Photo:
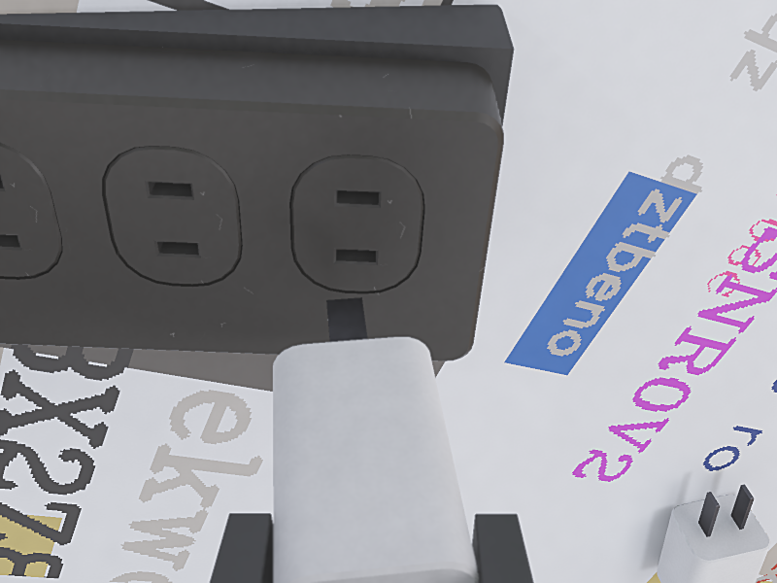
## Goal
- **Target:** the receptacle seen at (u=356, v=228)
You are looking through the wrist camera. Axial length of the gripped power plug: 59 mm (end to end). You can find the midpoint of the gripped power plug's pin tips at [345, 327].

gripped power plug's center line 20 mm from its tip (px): [354, 408]
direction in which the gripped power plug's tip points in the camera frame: [-0.11, -0.63, 0.77]
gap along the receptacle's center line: 11.2 mm
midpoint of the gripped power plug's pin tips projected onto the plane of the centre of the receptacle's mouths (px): [348, 289]
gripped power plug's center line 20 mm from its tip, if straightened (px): [339, 407]
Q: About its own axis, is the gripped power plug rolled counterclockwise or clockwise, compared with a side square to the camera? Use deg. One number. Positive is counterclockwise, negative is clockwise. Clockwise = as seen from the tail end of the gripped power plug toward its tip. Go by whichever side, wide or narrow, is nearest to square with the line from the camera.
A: -3
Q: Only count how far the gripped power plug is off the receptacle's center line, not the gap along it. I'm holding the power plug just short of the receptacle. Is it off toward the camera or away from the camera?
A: It's off away from the camera.
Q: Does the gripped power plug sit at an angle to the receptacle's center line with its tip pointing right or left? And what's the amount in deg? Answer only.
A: 7 deg left
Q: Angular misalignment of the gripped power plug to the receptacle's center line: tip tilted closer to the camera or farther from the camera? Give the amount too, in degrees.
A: 1 deg closer
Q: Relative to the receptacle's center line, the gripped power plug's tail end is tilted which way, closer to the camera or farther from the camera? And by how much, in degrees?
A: 1 deg farther
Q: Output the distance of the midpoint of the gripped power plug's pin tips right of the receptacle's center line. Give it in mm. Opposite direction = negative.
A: -0.8
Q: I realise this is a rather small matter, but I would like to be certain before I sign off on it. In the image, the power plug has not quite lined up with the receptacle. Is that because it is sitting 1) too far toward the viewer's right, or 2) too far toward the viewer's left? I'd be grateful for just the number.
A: 2
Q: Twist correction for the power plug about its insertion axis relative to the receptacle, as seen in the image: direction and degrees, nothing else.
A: clockwise 3°
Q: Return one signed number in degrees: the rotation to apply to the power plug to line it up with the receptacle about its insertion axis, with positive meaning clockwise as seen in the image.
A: 3
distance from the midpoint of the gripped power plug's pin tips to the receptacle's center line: 14.2 mm
